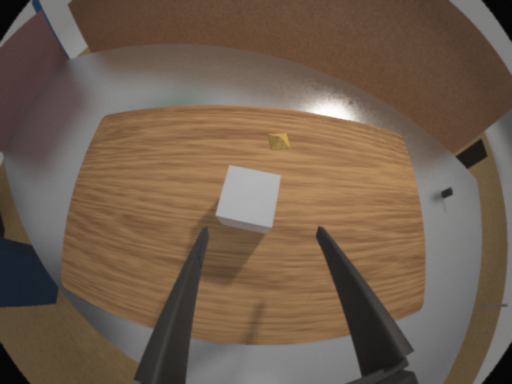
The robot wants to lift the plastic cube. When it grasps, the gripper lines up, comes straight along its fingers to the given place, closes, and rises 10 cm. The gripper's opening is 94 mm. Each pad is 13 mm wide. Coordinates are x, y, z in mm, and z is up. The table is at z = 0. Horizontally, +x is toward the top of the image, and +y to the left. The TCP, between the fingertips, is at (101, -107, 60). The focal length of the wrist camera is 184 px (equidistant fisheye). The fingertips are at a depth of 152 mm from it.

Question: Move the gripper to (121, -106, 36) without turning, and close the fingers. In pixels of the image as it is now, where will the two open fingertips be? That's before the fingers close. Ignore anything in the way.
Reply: (212, 215) and (305, 214)

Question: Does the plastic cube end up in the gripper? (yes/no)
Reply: yes
